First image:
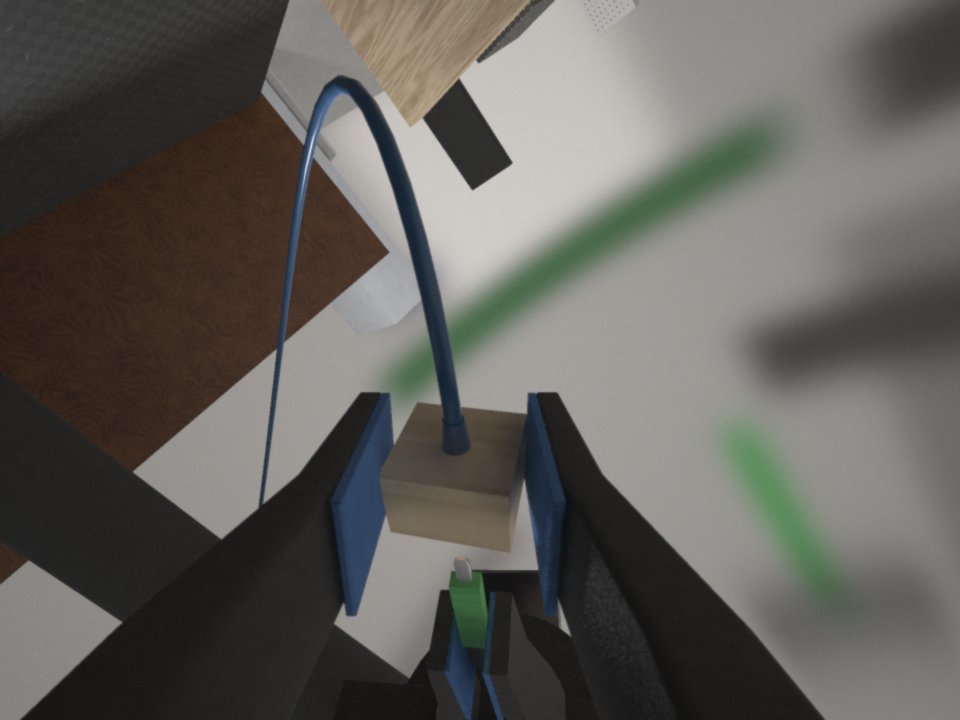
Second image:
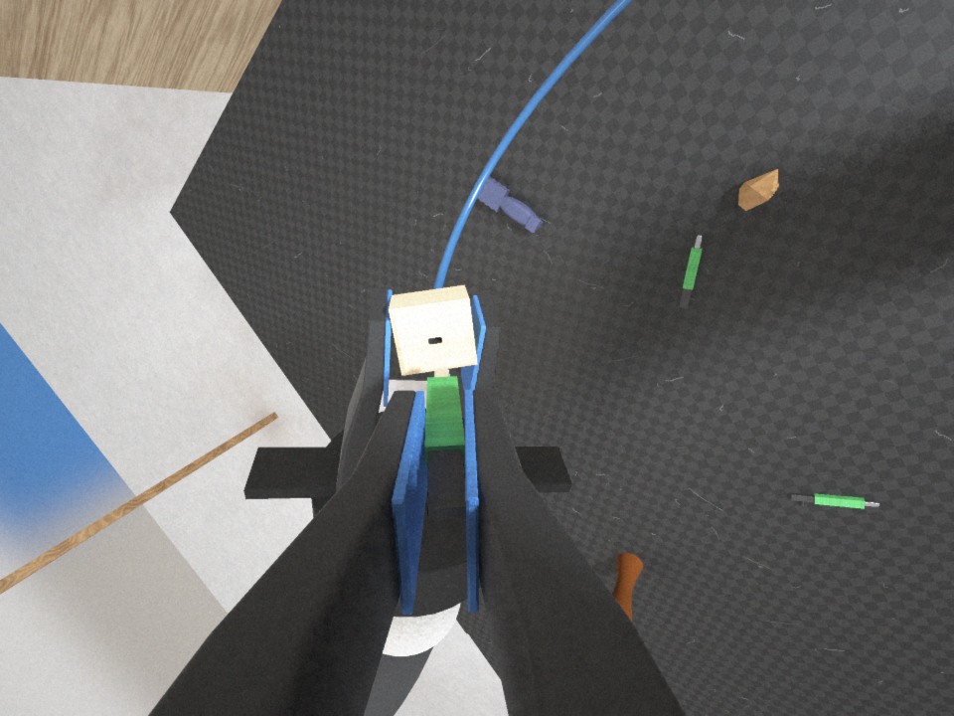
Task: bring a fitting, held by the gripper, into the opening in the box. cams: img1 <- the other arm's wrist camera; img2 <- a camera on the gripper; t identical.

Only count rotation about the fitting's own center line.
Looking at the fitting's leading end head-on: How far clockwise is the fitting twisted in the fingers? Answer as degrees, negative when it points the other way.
0
